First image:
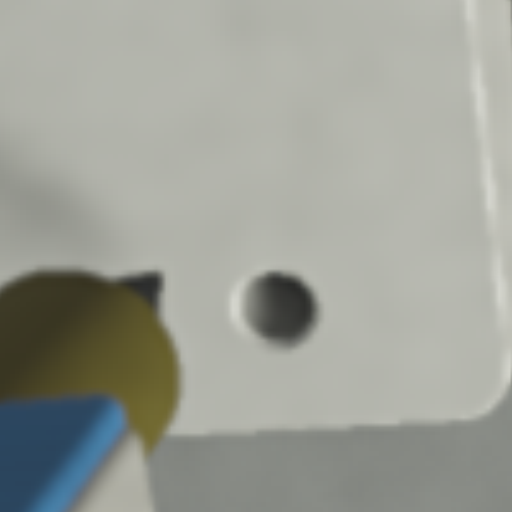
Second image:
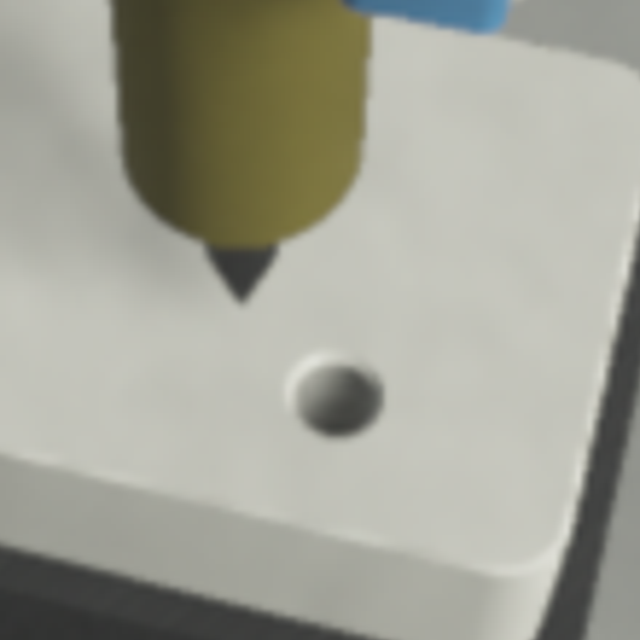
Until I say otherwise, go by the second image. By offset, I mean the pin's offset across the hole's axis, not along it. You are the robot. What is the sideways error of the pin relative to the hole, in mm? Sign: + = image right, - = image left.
-5.4 mm
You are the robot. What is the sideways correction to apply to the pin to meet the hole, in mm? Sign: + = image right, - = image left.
+5.4 mm
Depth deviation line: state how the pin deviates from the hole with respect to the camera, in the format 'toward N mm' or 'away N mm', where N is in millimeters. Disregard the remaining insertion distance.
away 4.0 mm
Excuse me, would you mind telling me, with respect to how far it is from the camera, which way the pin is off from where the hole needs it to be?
Too far from the camera
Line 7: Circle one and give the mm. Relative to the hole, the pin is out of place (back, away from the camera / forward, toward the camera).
Back, away from the camera, 4.0 mm
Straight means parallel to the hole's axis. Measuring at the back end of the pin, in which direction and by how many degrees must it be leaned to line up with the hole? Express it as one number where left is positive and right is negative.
-2°
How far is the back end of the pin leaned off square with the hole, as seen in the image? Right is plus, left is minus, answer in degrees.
-2°
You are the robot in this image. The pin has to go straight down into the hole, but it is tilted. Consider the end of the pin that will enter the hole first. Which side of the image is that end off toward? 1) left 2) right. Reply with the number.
2
